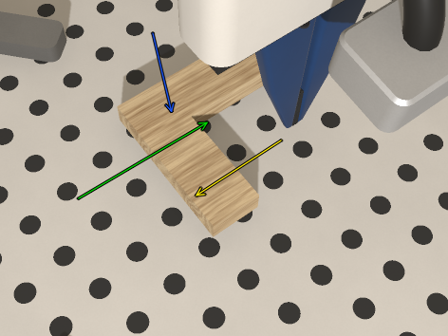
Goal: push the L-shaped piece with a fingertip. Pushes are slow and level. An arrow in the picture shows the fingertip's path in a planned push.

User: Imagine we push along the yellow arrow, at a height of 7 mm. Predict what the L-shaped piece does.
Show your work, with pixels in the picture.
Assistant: The push goes from [281, 140] to [196, 195].
In the picture, it goes mostly left.
The center of mass is at [197, 126].
The push's line passes below the center of mass.
Pushing left, below the center of mass, turns it clockwise.
Answer: It slides, and turns clockwise by about 30° (seen from above).
